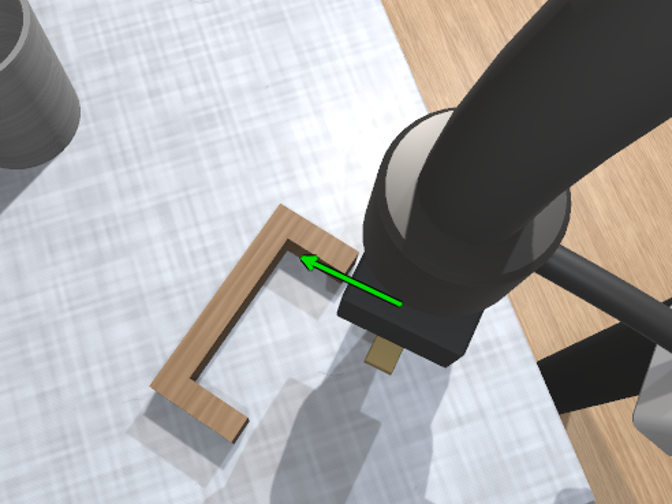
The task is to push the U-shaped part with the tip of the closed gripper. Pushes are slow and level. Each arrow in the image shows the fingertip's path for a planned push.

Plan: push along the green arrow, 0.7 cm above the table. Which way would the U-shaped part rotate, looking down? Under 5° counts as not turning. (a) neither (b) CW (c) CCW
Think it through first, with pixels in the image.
The push goes from [400, 304] to [303, 258].
In the image, it goes mostly left.
The center of mass is at [244, 313].
The push's line passes above the center of mass.
Pushing left, above the center of mass, turns it counterclockwise.
Answer: c
